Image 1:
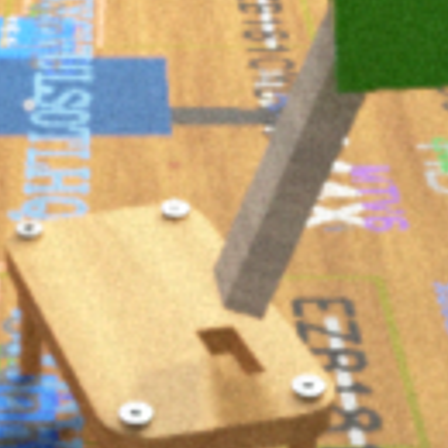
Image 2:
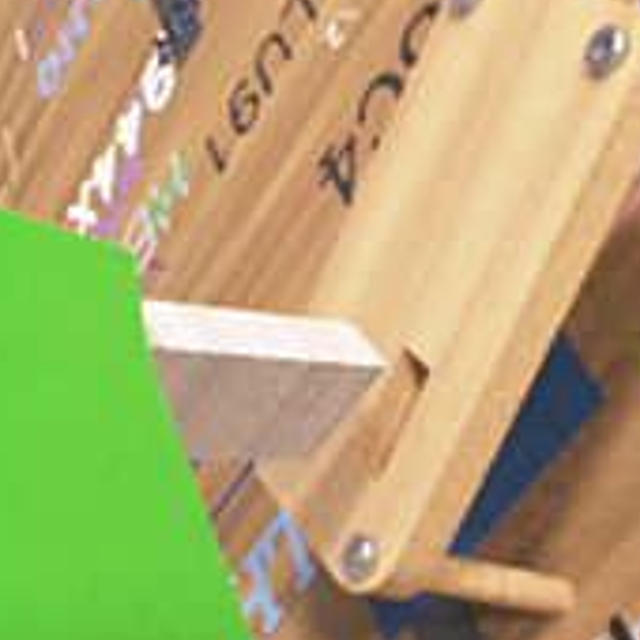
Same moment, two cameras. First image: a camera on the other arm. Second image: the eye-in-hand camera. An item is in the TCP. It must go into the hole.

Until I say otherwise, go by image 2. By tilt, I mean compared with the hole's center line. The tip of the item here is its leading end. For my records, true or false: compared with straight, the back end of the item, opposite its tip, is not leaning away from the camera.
True
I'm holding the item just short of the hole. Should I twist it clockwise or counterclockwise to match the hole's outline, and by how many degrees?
Counterclockwise, 15.5 degrees.
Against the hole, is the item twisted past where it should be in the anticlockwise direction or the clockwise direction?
clockwise
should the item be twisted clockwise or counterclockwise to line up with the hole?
counterclockwise
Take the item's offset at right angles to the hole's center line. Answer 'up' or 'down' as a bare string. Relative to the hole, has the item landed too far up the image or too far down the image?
up
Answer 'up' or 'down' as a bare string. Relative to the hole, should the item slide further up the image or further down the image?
down
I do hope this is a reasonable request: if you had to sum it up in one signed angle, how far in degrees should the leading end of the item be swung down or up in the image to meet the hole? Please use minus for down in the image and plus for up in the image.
-6.6°
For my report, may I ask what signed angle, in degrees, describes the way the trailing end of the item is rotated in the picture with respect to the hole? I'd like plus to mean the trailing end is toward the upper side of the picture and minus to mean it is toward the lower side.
-6.6°
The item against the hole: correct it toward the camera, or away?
away
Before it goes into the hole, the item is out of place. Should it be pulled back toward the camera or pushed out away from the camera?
Pushed out
